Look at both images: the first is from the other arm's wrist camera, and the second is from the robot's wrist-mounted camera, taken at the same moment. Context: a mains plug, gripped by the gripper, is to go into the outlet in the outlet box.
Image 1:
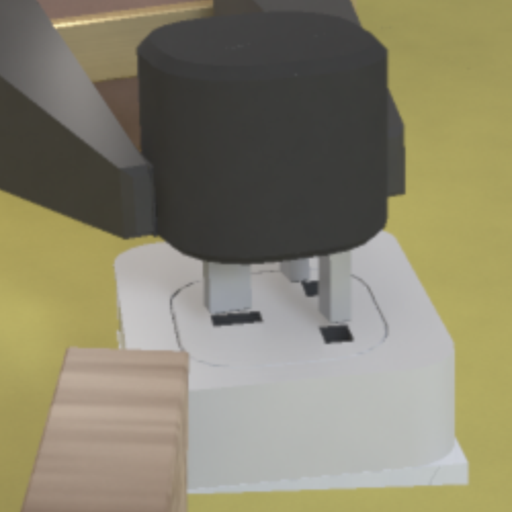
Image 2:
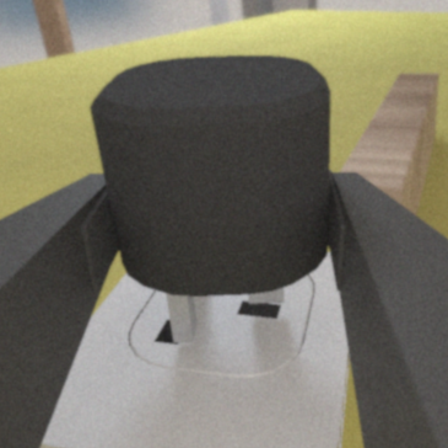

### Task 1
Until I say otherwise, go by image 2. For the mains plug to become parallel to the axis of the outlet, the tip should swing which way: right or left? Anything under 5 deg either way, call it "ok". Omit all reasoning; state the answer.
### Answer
ok
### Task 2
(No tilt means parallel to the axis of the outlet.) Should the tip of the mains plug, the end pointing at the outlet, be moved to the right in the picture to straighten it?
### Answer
No
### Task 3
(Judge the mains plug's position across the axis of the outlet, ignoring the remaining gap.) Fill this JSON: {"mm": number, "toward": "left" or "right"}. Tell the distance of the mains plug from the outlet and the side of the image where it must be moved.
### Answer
{"mm": 1.5, "toward": "left"}
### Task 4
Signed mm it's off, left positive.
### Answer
-1.5 mm
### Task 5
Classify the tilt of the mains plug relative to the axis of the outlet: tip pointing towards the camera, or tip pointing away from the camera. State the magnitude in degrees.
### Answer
1 deg away
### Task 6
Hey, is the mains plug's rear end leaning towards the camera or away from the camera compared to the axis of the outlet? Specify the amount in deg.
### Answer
1 deg towards
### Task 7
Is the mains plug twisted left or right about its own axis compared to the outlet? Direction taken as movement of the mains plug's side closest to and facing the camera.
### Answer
right
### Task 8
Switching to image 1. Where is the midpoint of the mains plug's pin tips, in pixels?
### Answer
x=266, y=303
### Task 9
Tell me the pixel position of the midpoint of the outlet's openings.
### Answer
x=276, y=315
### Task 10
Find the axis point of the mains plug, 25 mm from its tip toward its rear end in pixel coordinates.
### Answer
x=263, y=176
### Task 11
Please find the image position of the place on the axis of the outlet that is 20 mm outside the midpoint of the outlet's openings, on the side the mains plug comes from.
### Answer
x=271, y=214
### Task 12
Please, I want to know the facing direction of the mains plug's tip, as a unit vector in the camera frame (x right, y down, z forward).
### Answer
[0.03, 0.94, 0.33]
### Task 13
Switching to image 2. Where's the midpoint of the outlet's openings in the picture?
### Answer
x=227, y=306
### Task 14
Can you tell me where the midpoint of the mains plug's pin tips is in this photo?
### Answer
x=234, y=300
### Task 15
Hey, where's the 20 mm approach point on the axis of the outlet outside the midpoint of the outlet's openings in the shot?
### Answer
x=223, y=230
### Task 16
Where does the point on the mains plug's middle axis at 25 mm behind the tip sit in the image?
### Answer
x=225, y=203
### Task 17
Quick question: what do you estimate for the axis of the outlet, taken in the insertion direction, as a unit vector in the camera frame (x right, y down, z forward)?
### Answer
[-0.01, 0.89, 0.46]
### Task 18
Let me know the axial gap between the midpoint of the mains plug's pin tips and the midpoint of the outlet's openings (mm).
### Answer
2.3
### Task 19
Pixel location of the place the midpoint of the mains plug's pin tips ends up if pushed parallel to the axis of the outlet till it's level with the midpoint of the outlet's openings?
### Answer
x=234, y=308
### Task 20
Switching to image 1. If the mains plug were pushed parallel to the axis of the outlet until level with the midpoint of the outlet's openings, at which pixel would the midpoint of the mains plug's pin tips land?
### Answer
x=266, y=314
